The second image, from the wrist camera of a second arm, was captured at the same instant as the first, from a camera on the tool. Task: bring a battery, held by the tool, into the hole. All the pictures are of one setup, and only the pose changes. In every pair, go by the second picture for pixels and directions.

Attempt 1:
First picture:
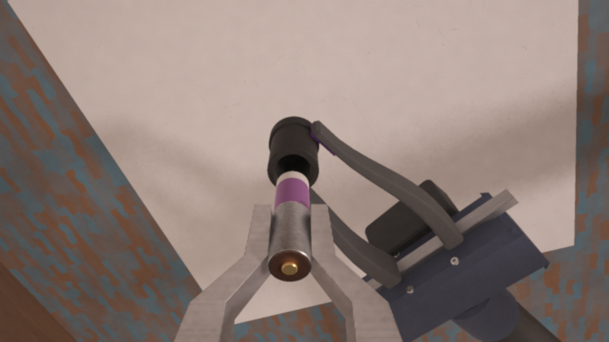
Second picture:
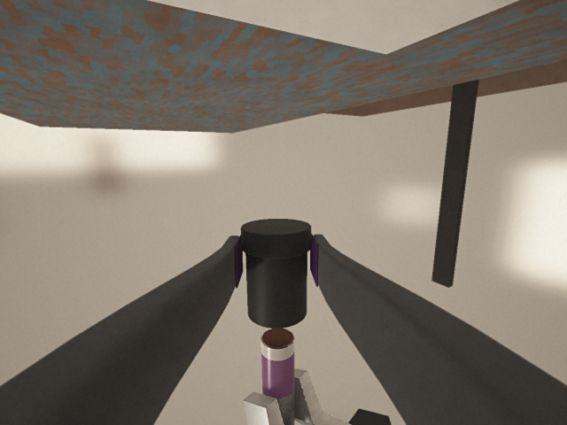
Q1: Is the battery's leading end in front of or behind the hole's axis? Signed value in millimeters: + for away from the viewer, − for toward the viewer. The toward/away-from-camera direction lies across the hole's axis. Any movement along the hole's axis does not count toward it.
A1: 0.0
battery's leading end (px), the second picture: (277, 337)
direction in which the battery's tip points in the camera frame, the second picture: [-0.01, -0.98, -0.18]

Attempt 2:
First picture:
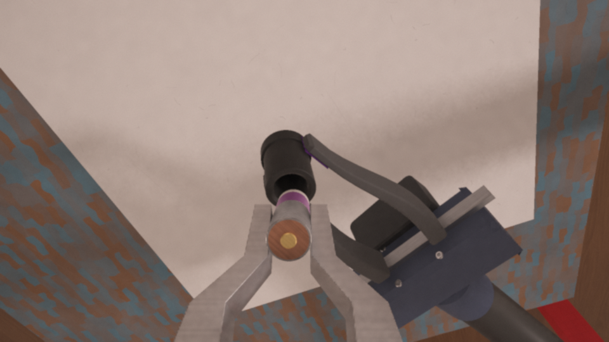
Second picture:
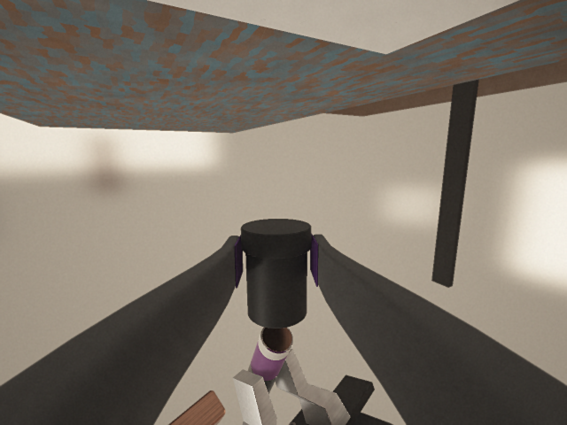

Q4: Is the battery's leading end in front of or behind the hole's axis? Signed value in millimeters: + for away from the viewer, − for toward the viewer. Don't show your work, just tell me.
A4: 0.2
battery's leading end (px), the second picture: (277, 336)
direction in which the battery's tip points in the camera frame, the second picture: [0.24, -0.81, -0.54]

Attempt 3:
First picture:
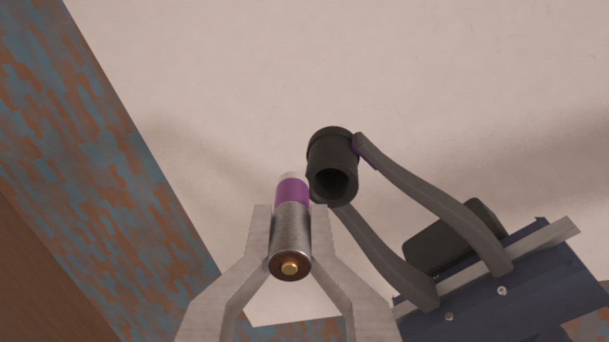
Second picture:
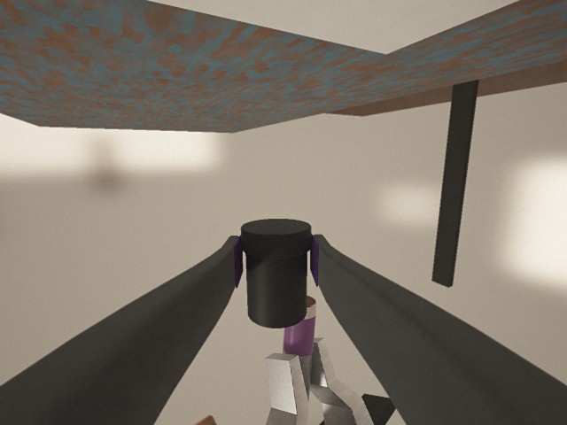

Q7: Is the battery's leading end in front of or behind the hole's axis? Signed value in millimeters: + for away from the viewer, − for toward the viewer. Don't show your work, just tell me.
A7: 13.1
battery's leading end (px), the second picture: (301, 299)
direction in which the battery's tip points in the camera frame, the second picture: [0.07, -0.99, -0.10]

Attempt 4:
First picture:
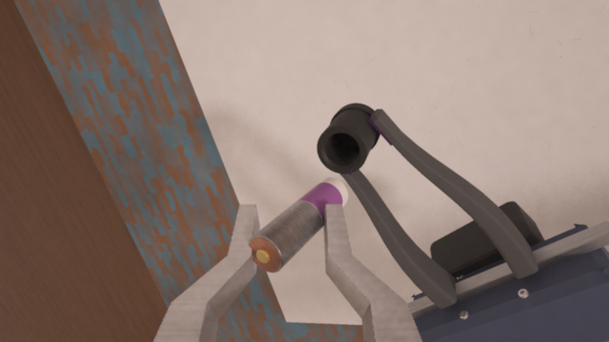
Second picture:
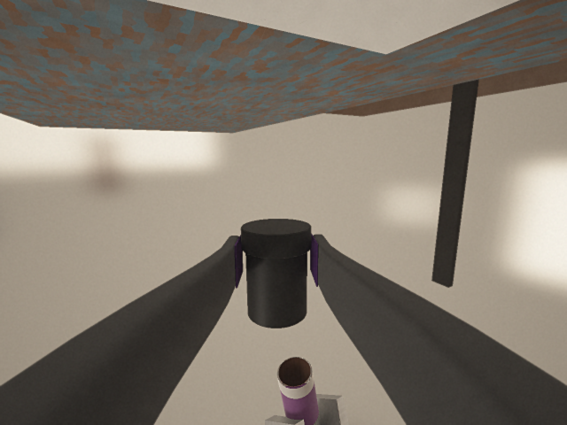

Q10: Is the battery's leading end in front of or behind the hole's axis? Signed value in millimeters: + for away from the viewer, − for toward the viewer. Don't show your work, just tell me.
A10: -9.2
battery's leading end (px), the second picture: (294, 371)
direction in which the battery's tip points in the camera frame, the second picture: [-0.15, -0.93, -0.34]

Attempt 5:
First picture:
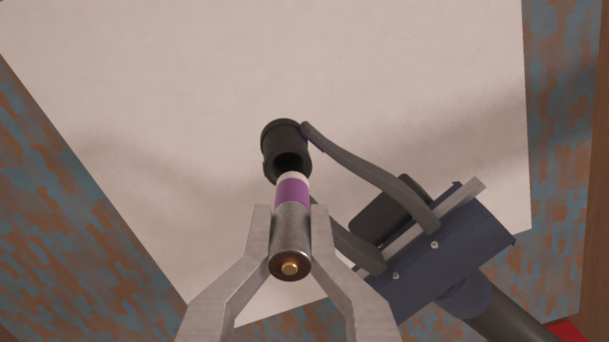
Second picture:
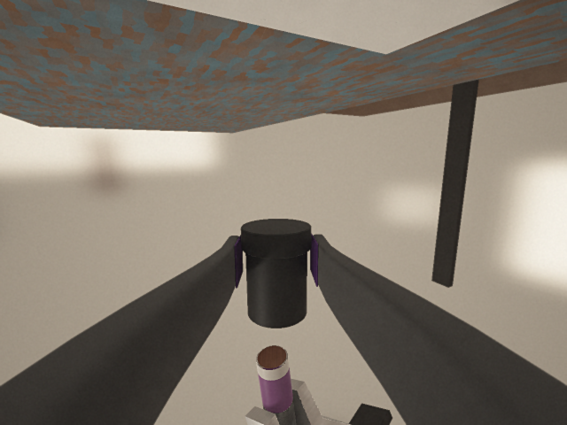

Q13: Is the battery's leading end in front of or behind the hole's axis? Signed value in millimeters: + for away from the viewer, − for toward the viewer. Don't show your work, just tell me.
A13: 2.7
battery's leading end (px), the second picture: (271, 356)
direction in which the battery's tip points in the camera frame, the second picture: [-0.10, -0.96, -0.25]
